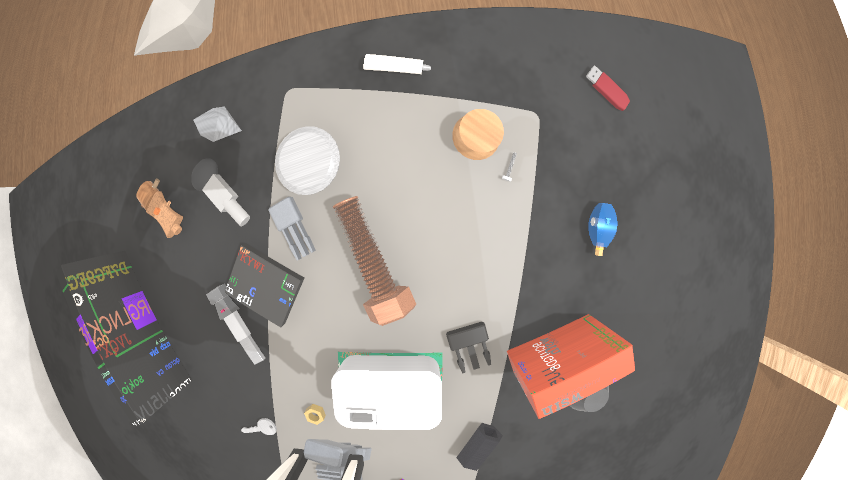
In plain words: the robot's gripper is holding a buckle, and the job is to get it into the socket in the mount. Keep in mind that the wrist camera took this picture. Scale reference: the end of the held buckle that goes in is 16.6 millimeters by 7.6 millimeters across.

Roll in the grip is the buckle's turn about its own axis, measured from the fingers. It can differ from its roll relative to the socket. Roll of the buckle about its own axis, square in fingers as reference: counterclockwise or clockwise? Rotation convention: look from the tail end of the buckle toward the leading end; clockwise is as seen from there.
clockwise

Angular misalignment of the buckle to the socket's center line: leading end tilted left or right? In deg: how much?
right, 22°

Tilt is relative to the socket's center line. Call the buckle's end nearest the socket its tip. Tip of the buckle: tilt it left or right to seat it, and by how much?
Left by 22°

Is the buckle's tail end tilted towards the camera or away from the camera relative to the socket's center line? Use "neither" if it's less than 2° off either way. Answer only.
towards

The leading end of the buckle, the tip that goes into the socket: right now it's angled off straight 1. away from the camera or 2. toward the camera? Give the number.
1

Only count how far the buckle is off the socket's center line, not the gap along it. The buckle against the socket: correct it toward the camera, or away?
away

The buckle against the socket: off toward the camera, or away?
toward the camera

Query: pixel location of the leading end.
[358, 451]

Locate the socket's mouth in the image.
[361, 417]

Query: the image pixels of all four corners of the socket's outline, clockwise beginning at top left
[349, 412], [372, 413], [372, 422], [350, 421]

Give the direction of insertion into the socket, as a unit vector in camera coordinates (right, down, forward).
[-0.01, 0.02, 1.00]

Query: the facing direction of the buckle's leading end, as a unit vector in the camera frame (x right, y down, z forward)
[0.21, 0.53, 0.82]

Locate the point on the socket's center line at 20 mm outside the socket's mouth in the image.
[356, 431]

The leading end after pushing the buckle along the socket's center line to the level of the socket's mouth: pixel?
[370, 411]
